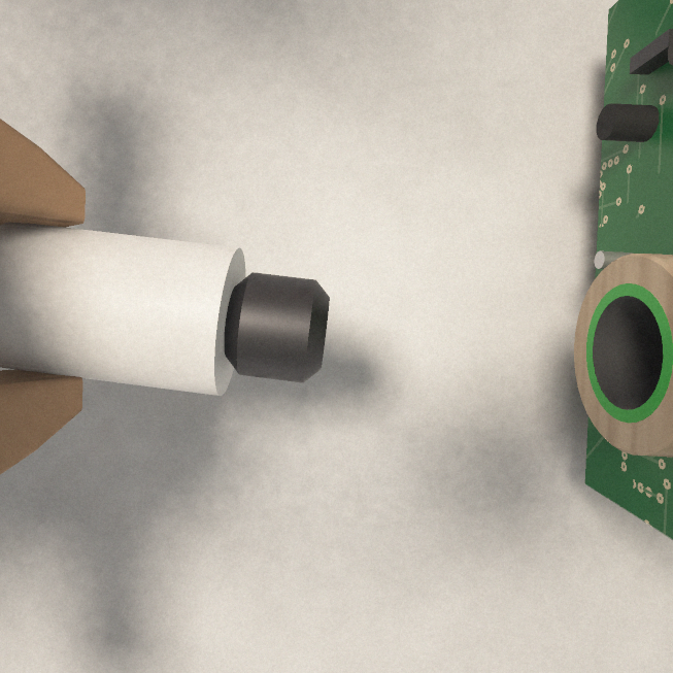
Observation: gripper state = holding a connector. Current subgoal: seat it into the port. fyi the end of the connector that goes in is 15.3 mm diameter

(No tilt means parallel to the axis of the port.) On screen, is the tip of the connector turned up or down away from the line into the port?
down
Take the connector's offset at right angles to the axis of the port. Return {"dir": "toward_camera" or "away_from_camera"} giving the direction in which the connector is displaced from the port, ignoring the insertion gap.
{"dir": "away_from_camera"}
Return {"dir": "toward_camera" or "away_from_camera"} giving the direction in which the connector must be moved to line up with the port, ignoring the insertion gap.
{"dir": "toward_camera"}
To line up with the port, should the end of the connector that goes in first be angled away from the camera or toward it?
away
